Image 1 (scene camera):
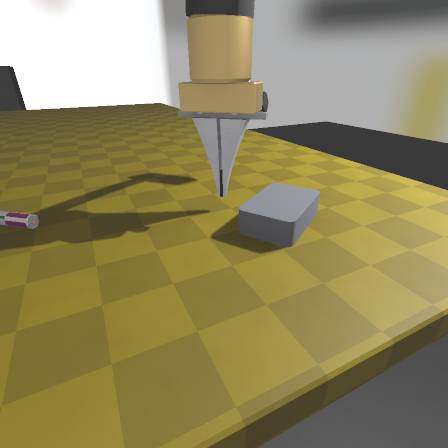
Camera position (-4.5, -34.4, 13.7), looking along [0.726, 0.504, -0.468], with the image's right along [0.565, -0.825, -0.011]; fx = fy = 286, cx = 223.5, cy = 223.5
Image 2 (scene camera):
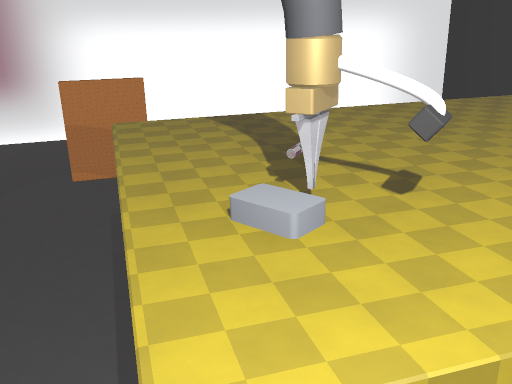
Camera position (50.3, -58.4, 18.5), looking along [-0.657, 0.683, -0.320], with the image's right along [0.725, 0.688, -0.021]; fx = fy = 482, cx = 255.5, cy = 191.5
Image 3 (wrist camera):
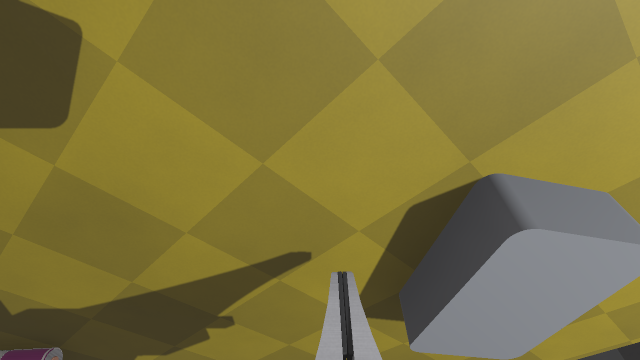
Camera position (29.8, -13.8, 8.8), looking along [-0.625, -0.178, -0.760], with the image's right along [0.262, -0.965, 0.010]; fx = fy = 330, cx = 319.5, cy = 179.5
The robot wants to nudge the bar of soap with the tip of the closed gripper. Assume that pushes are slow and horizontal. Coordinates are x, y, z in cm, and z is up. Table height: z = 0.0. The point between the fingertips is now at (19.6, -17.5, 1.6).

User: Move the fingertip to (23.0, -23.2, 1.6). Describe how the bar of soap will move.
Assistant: It slides, and turns clockwise by about 25° (seen from above).

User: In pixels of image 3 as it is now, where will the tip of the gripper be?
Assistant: (528, 244)

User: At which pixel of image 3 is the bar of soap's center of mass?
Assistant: (502, 280)
